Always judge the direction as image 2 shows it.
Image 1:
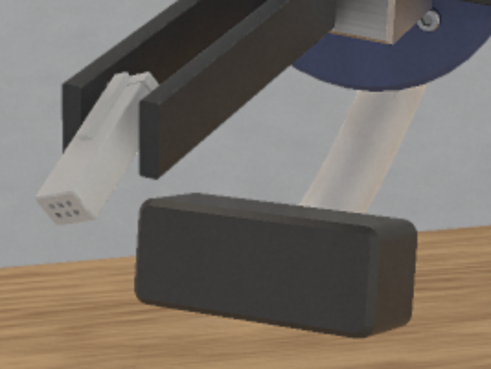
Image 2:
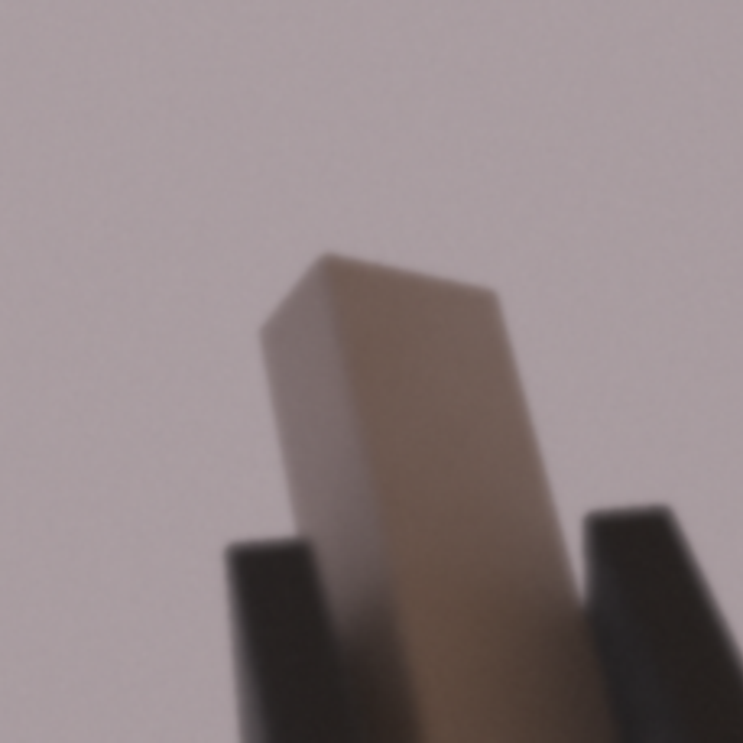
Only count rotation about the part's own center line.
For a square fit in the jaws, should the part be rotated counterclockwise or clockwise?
Counterclockwise
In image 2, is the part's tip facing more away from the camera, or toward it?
Away
